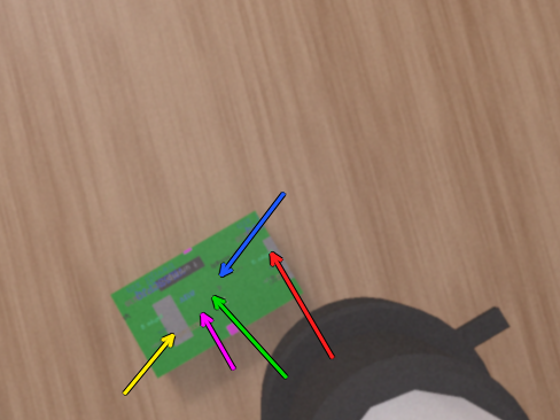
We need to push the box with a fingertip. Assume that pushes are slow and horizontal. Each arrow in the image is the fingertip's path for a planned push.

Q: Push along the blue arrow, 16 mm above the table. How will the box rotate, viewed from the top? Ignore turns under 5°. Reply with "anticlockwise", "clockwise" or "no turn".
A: no turn
